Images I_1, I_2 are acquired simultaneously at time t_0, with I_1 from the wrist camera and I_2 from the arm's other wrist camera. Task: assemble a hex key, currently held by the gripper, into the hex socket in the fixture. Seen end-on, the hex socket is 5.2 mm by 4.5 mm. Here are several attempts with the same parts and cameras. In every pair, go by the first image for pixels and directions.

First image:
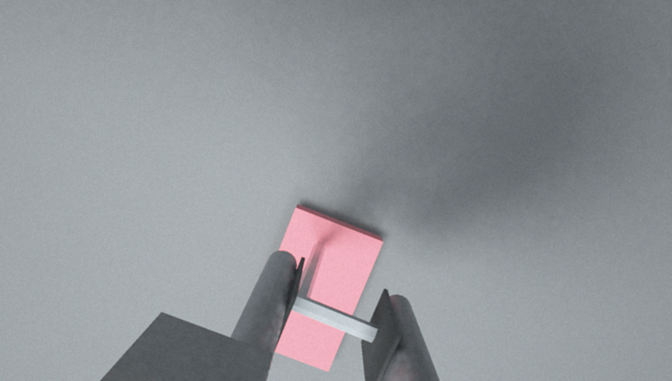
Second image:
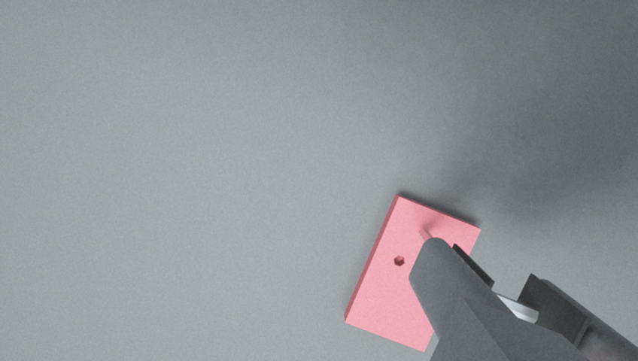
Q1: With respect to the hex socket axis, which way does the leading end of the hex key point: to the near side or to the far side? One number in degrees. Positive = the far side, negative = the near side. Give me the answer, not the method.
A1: 0
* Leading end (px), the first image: x=319, y=246
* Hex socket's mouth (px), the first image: x=298, y=275
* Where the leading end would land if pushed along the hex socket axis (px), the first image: x=320, y=243
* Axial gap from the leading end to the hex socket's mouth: 4.2 mm

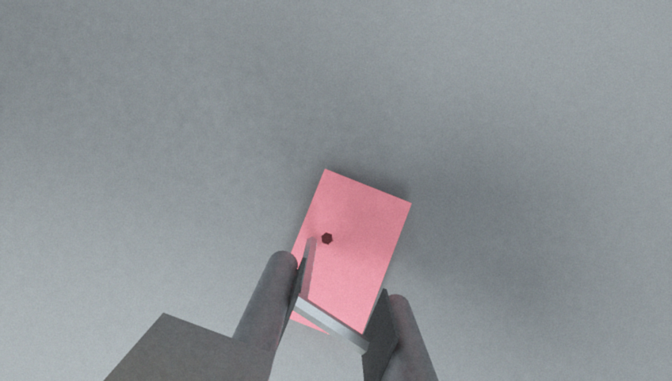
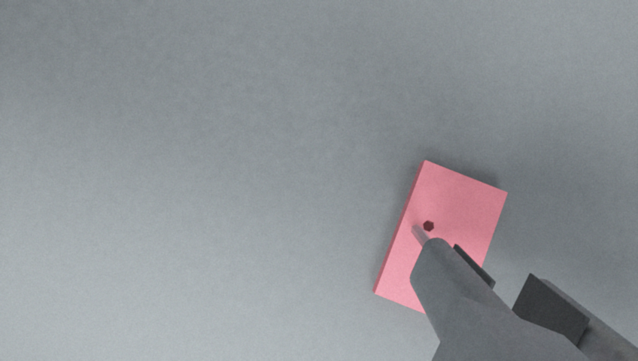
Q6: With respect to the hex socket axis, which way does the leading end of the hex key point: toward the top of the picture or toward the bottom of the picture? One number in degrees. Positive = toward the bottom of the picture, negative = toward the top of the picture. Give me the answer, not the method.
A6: -14
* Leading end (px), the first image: x=311, y=242
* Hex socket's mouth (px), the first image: x=327, y=238
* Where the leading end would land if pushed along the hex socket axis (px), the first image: x=312, y=241
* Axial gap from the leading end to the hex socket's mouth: 2.4 mm

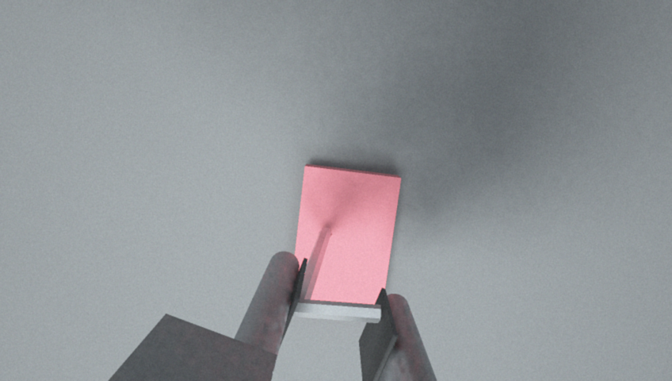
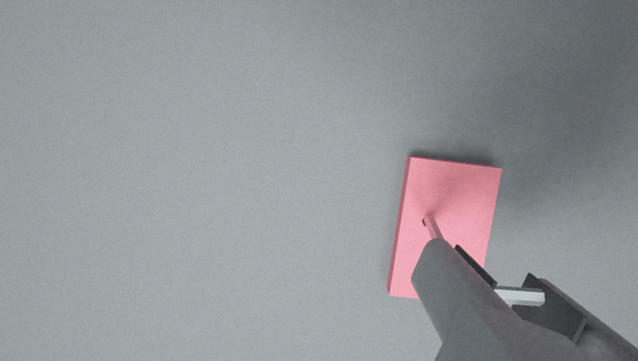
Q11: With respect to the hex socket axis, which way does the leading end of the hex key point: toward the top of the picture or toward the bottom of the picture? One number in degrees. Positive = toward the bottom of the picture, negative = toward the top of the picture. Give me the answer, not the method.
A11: -5
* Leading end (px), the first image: x=325, y=232
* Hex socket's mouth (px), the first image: x=325, y=233
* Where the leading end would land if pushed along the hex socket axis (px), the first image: x=325, y=230
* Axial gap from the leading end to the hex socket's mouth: 2.5 mm

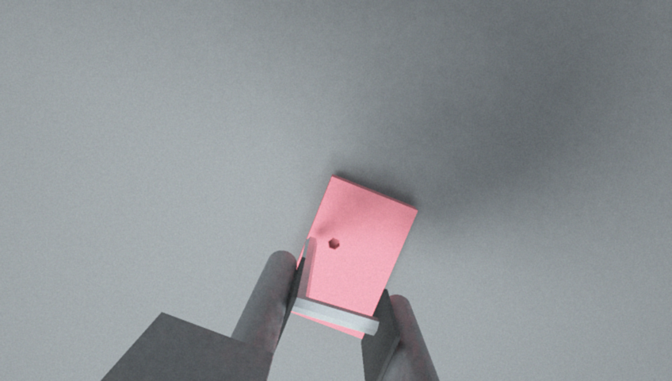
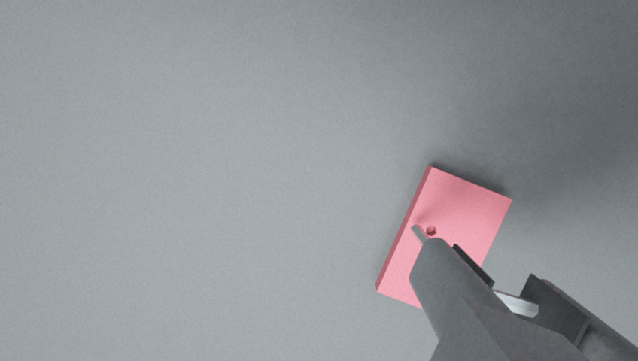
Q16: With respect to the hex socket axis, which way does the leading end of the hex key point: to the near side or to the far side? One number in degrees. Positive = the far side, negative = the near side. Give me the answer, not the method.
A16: 0
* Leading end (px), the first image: x=311, y=241
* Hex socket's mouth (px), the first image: x=334, y=243
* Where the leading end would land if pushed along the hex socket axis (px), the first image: x=312, y=236
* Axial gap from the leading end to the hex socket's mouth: 9.0 mm
